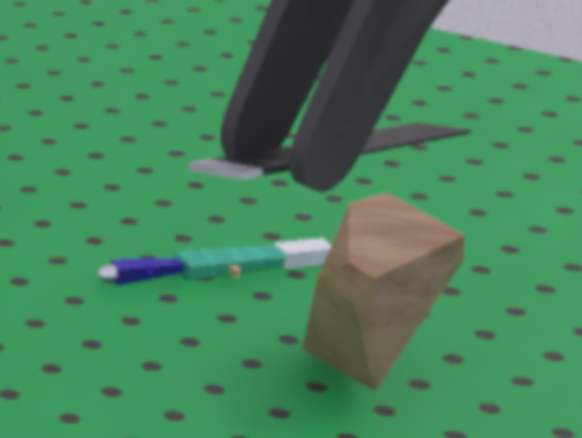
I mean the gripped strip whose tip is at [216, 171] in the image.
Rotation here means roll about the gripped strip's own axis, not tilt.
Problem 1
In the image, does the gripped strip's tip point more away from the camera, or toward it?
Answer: toward

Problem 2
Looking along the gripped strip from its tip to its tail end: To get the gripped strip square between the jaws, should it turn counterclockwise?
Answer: no
